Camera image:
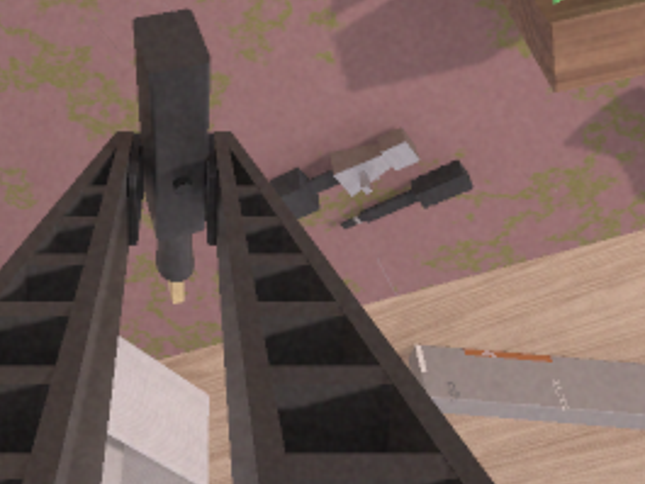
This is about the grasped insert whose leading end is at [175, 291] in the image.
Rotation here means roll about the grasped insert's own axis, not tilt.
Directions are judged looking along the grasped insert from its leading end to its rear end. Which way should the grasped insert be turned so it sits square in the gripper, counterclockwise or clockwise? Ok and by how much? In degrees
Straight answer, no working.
counterclockwise, 15°
